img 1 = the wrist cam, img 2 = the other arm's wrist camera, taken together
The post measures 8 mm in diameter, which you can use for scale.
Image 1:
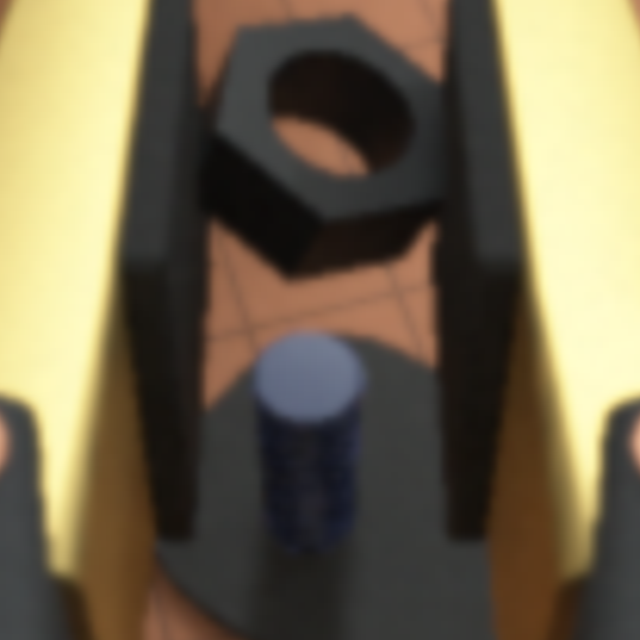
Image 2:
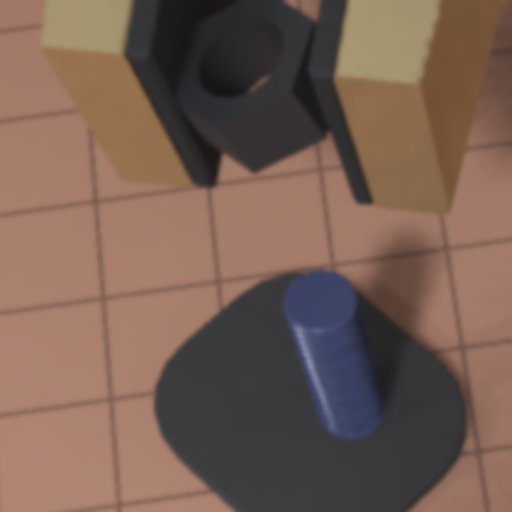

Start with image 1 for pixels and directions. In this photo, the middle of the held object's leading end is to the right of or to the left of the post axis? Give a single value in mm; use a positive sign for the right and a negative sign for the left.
-0.2

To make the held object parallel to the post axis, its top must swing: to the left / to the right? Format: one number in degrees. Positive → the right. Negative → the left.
-19

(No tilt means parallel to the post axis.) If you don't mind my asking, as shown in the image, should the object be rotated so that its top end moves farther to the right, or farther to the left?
Its top end should move 19° farther to the left.

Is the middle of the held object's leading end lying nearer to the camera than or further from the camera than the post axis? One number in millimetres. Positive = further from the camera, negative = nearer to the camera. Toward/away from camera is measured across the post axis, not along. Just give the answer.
-2.8

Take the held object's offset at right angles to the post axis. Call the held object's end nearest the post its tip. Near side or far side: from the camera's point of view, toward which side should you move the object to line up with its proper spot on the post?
Far side
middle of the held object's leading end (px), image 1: (302, 181)
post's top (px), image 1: (307, 375)
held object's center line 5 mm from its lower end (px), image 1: (330, 129)
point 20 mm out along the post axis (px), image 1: (305, 215)
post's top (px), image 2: (320, 299)
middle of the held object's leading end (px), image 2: (278, 107)
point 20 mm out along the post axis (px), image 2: (286, 183)
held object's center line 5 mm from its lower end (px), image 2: (251, 71)
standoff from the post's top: 27.4 mm
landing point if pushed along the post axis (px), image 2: (325, 277)
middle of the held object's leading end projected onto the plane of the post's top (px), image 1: (305, 409)
